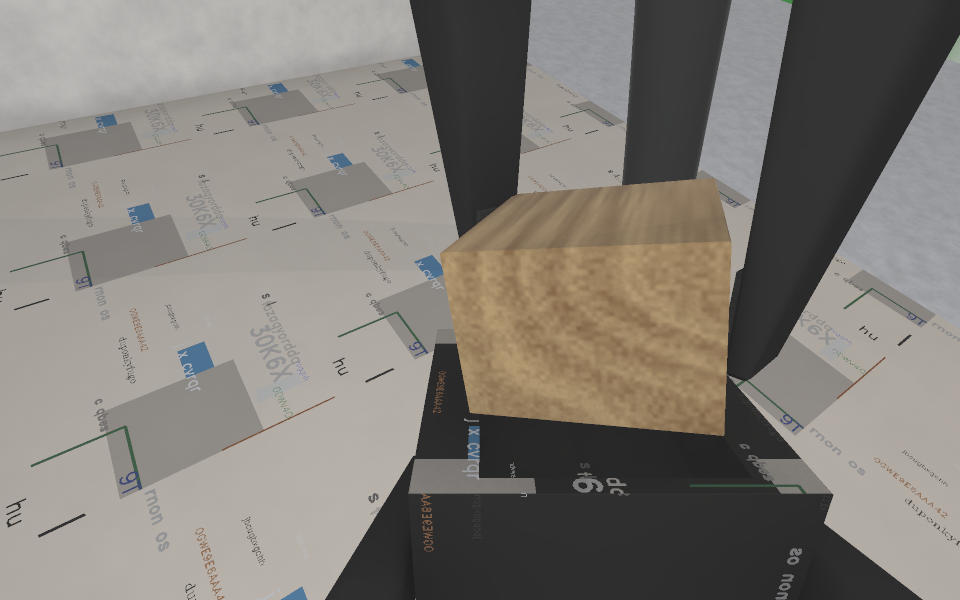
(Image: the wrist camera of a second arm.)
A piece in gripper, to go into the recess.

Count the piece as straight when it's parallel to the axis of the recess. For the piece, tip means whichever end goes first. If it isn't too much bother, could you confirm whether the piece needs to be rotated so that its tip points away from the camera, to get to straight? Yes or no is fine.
No

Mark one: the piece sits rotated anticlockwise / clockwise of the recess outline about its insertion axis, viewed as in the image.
clockwise

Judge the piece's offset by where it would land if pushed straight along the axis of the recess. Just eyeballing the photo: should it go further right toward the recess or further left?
It should go further left.

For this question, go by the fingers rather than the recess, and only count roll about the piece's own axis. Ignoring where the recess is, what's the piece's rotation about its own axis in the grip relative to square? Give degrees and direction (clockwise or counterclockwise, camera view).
28° counterclockwise

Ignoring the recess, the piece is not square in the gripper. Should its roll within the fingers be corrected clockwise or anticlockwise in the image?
Clockwise

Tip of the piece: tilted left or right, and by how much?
Right by 8°

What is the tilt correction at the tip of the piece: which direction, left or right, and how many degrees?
Left, 8°

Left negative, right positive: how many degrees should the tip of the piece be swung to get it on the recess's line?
-8°

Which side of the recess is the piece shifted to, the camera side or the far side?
The camera side, 3 mm.
